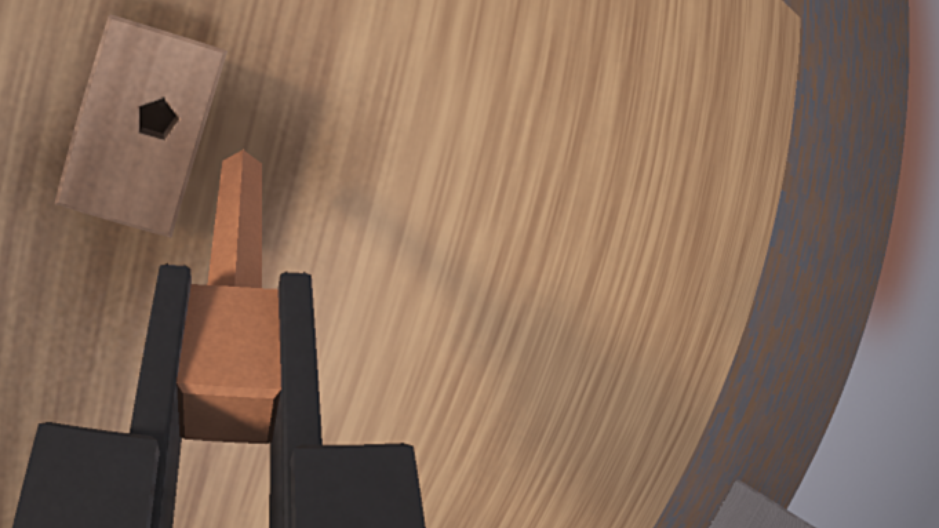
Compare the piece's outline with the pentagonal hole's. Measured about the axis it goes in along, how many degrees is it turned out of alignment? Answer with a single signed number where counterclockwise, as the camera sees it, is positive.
+15 degrees

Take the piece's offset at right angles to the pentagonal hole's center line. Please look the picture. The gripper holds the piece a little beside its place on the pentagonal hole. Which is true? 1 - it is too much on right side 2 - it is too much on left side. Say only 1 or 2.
1

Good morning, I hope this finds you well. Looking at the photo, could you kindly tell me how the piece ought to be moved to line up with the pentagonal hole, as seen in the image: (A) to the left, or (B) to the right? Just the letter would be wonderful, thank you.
A

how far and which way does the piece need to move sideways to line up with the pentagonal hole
21.8 mm left

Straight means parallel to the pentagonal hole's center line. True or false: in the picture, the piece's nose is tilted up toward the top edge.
True

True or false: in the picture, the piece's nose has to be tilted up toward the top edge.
False

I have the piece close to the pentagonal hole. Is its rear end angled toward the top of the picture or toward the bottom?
Bottom

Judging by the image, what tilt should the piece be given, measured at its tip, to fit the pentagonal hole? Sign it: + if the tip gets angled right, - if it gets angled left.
-10°

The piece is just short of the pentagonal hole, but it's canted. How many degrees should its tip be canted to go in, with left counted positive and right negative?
+10°

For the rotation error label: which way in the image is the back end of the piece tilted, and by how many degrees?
Left, 10°

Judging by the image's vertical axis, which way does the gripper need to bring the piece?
Up

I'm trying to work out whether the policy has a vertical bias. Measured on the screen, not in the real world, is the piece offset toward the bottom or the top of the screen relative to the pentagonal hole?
Bottom

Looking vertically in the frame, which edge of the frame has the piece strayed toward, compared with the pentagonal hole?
The bottom edge
